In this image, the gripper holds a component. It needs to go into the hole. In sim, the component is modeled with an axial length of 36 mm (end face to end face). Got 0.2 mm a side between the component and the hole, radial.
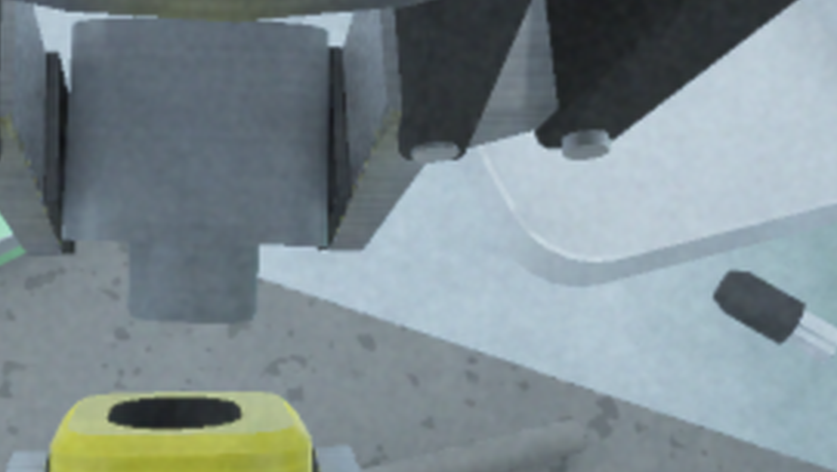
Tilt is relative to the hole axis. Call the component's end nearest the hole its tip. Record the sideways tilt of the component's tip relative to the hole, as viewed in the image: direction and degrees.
Left, 3°

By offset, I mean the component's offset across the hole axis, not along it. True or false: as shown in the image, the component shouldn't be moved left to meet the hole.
False

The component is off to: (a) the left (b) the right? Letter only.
b

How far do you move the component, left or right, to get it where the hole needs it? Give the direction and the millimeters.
2 mm left
